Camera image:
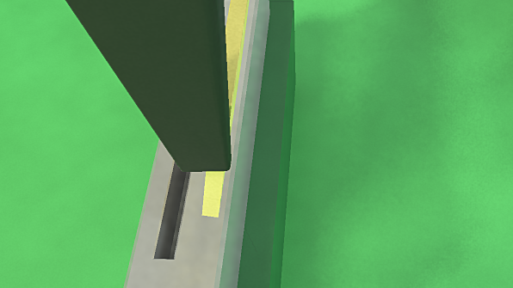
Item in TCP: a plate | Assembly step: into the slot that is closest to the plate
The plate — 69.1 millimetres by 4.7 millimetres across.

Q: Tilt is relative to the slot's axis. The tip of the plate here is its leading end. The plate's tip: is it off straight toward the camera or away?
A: Away, by 3°.
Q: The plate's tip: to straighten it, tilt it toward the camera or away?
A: Toward, by 3°.
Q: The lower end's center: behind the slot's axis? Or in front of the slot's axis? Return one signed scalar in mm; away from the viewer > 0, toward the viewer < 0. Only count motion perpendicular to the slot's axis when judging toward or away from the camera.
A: 2
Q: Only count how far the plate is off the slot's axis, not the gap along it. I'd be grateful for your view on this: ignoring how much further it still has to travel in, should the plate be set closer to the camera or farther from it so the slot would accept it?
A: closer
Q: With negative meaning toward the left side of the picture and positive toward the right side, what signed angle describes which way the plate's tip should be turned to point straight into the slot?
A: +9°
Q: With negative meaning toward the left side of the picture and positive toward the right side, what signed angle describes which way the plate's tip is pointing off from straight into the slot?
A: -9°
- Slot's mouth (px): (181, 169)
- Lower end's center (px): (223, 129)
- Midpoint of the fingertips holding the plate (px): (223, 71)
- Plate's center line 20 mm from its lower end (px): (228, 84)
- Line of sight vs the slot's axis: 42°
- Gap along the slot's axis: 13 mm
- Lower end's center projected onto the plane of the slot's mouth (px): (227, 157)
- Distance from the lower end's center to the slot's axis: 16 mm
